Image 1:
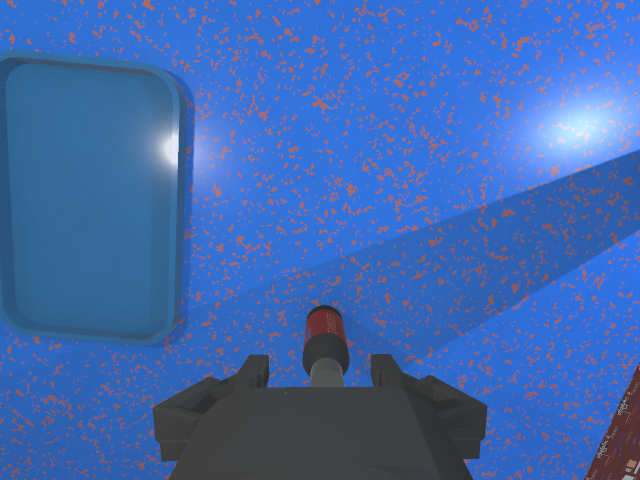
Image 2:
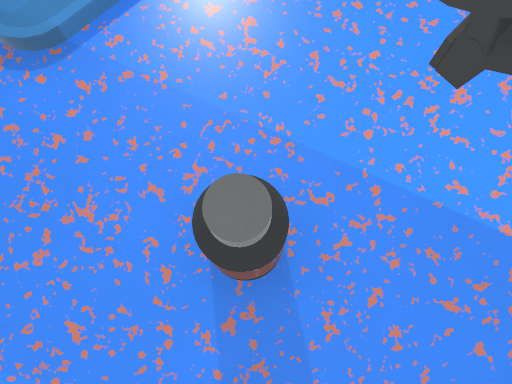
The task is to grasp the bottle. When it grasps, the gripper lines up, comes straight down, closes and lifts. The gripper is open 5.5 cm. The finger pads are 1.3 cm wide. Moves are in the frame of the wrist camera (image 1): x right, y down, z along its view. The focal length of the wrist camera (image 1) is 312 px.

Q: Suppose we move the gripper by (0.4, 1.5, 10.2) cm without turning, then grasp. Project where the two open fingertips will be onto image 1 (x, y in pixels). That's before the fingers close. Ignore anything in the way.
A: (292, 336) and (356, 335)

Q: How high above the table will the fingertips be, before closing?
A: 10.9 cm

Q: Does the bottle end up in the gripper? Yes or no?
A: No
